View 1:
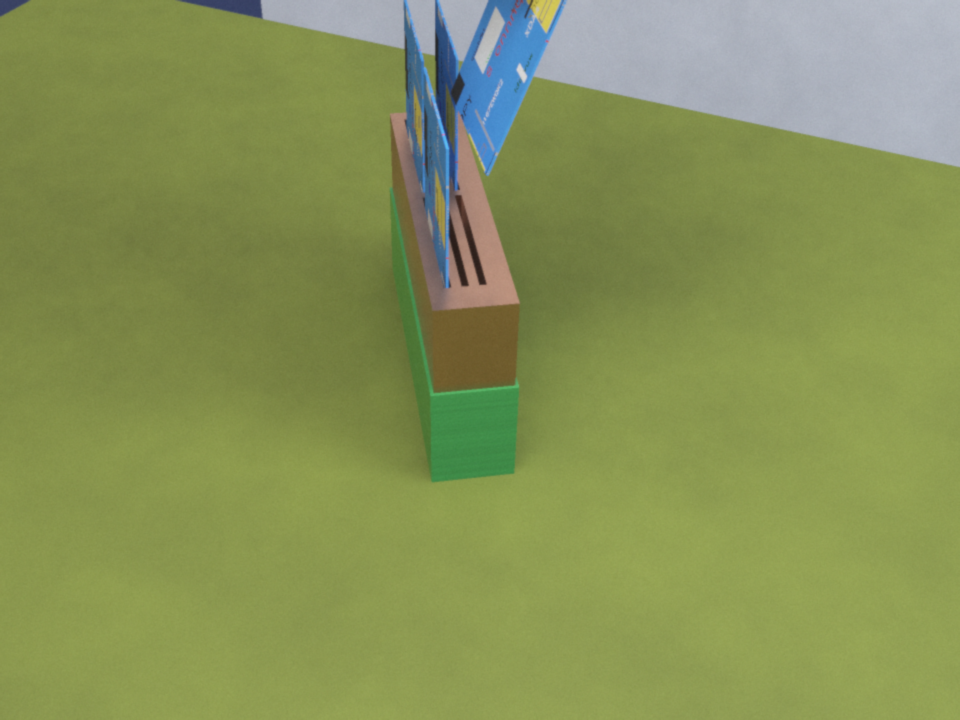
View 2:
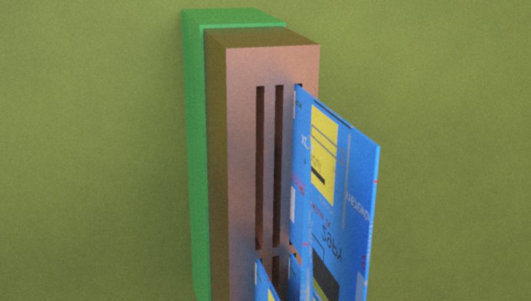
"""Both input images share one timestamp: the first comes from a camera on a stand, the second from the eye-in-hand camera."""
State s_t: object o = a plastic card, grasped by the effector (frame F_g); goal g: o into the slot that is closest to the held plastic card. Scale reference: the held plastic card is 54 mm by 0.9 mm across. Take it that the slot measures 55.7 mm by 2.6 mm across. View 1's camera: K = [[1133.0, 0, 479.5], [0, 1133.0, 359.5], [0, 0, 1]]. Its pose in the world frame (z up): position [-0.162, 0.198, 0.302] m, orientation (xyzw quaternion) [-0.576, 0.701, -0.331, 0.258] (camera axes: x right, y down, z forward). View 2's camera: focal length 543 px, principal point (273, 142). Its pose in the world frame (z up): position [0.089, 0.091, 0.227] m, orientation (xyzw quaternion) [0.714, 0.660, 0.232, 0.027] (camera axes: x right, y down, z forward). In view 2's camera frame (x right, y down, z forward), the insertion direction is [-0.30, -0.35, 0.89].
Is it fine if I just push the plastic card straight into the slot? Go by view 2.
No. Swing the plastic card's rear end 21° right, pivoting on its tip. Twist it 3° clockwise, as seen from its rear end. Move the plastic card 1.2 mm left. Then slide it straight in.
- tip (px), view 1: (468, 132)
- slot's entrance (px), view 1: (469, 237)
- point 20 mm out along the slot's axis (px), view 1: (470, 188)
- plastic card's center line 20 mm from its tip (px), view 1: (491, 77)
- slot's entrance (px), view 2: (259, 172)
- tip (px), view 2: (310, 238)
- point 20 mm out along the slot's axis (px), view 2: (279, 201)
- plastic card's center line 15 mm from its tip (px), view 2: (309, 274)
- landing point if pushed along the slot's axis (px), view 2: (263, 171)
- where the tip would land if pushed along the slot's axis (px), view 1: (466, 238)
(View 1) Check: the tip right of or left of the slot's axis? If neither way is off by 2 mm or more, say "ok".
ok
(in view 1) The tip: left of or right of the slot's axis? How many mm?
1.1 mm left
